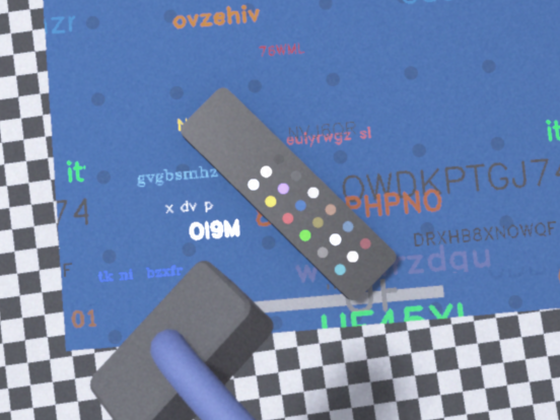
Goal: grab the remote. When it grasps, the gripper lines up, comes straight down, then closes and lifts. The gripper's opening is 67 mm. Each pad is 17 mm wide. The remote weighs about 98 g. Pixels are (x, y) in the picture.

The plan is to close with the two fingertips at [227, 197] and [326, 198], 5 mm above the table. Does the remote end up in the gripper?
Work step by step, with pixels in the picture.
Way in: a finger hits the remote at [328, 187].
Answer: No.
